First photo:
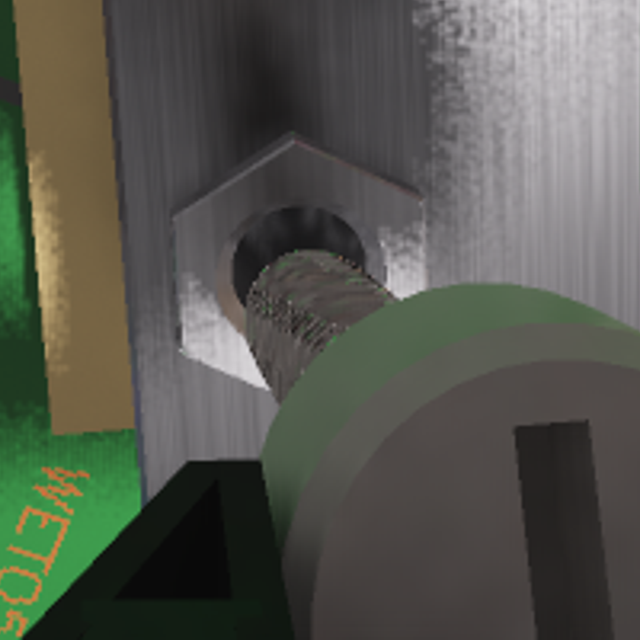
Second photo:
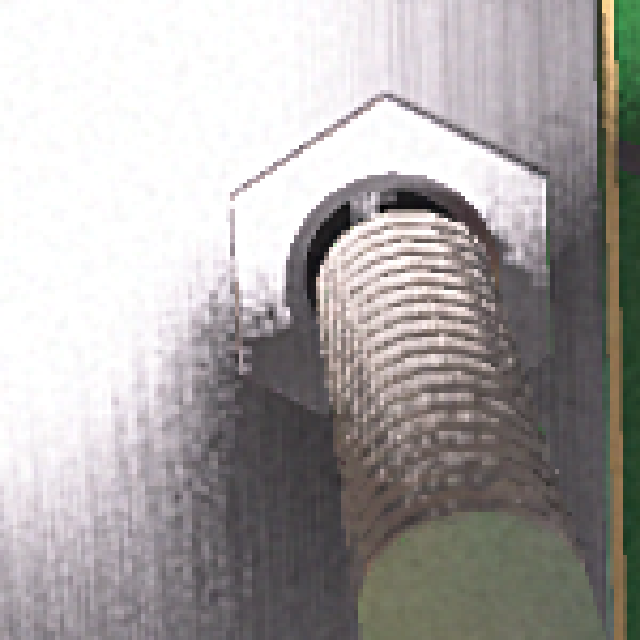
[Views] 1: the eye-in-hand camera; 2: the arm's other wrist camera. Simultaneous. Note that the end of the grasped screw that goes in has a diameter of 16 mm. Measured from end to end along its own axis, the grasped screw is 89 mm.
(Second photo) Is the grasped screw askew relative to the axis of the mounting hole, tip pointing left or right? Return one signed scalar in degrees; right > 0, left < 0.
0
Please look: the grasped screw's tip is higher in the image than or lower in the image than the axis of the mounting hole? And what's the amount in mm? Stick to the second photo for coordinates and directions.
Higher, 1.1 mm
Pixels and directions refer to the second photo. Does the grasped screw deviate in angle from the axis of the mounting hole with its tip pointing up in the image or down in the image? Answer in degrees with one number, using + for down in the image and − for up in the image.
-18
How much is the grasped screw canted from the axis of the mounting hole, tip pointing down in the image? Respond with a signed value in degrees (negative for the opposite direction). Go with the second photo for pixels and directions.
-18
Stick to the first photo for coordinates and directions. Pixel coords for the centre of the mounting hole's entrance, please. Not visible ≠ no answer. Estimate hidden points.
(301, 277)
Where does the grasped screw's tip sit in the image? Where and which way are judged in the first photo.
(311, 318)
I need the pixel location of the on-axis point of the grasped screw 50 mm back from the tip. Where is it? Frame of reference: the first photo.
(407, 433)
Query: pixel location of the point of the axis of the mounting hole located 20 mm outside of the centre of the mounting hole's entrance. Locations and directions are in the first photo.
(329, 366)
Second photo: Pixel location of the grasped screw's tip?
(402, 283)
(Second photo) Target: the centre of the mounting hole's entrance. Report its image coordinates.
(392, 277)
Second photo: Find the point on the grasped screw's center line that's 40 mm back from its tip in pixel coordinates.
(465, 570)
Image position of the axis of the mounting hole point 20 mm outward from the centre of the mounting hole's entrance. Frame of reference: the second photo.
(420, 325)
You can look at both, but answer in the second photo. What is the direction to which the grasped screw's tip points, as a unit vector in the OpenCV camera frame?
[0.03, -0.48, 0.88]
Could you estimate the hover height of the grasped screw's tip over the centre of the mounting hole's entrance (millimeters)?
7.8 mm
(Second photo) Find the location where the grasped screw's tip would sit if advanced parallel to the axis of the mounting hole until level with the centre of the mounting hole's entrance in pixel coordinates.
(392, 267)
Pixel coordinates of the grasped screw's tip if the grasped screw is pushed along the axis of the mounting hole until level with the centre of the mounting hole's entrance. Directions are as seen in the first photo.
(301, 286)
